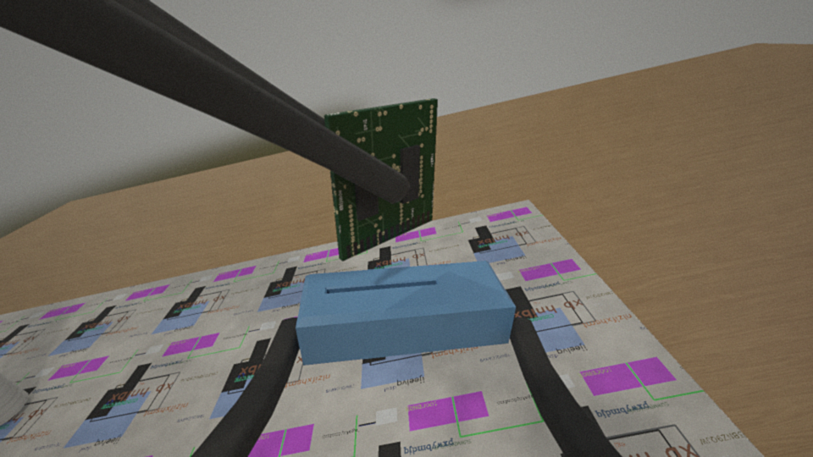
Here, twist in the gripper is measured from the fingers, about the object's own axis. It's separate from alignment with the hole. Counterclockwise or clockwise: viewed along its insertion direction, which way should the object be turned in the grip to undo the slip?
It should be turned clockwise in the grip.
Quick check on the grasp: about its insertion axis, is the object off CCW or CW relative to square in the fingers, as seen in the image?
CCW
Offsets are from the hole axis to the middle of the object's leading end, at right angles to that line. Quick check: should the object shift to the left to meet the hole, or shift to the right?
It should shift to the left.
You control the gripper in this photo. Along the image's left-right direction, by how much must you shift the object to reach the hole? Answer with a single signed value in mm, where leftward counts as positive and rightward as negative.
+2.4 mm
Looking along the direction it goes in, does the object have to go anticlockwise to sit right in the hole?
No
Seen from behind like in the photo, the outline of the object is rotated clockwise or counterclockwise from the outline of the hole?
counterclockwise
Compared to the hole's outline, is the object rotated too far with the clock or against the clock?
against
